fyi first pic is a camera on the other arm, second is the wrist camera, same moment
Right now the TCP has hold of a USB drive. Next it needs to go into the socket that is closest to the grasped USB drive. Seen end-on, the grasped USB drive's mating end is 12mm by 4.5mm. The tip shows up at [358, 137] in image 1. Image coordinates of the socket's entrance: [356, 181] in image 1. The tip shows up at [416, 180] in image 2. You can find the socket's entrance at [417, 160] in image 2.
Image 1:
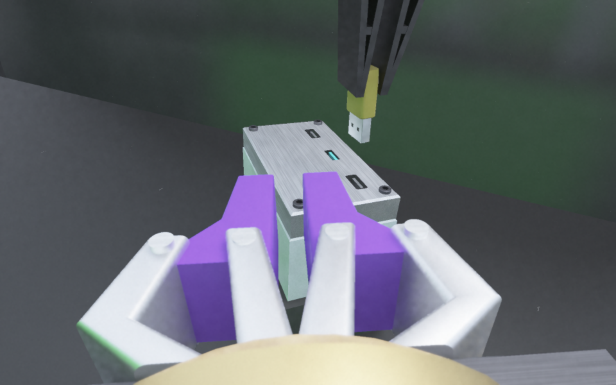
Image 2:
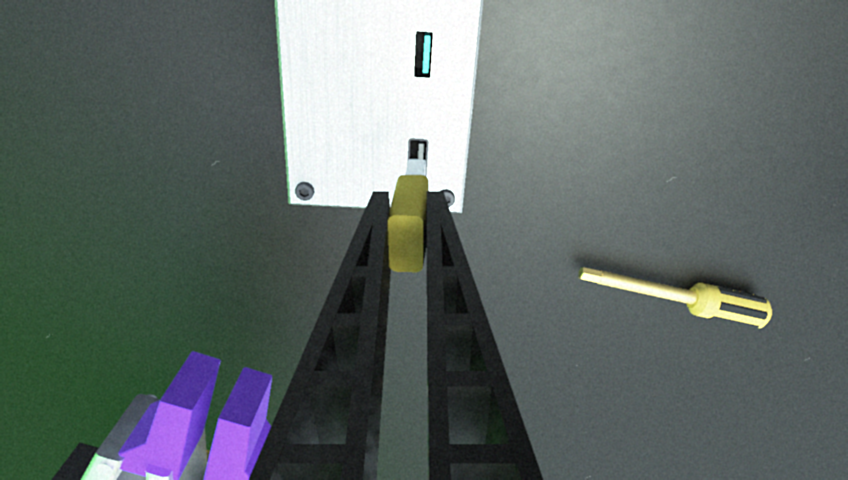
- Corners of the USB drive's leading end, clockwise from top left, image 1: [348, 133], [356, 131], [369, 141], [360, 143]
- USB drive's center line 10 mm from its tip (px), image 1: [360, 117]
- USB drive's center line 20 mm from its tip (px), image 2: [410, 216]
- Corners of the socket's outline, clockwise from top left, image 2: [410, 139], [427, 140], [424, 179], [408, 179]
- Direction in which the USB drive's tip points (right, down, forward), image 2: [0.06, -0.50, 0.87]
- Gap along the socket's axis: 22 mm
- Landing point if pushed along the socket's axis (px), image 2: [417, 150]
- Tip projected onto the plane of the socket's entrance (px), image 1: [353, 178]

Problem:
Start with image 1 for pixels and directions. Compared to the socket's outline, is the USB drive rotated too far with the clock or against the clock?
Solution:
against

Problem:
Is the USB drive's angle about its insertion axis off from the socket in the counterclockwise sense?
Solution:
Yes.

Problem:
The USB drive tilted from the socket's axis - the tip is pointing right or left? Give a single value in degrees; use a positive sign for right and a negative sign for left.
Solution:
3

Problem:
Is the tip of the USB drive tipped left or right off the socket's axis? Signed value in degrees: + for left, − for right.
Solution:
-3

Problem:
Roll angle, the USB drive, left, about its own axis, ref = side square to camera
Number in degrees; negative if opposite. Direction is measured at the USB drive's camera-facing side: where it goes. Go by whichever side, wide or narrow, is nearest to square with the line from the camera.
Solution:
-32
